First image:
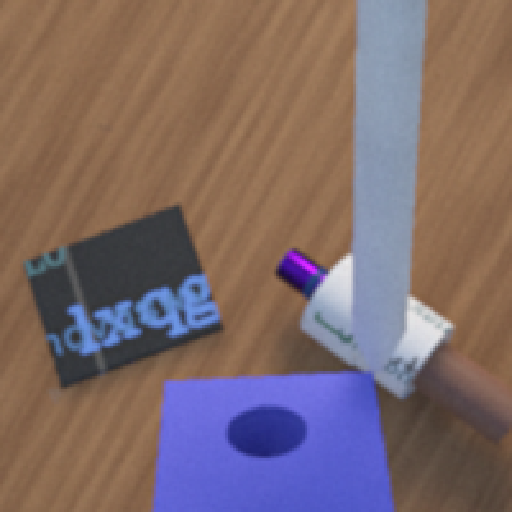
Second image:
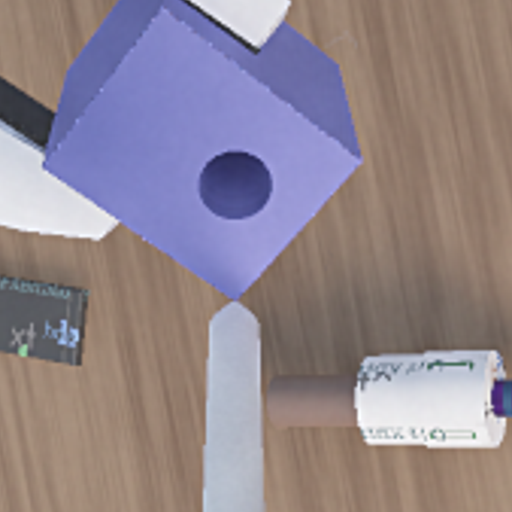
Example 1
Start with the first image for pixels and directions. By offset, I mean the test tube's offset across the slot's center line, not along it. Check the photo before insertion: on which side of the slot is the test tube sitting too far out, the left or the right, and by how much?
The right, 16 mm
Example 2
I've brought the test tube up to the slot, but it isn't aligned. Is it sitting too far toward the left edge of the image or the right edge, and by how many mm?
The right edge, 16 mm
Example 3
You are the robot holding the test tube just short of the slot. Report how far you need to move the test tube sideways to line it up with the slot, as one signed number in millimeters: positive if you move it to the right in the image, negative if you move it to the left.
-16 mm
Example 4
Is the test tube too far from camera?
Yes
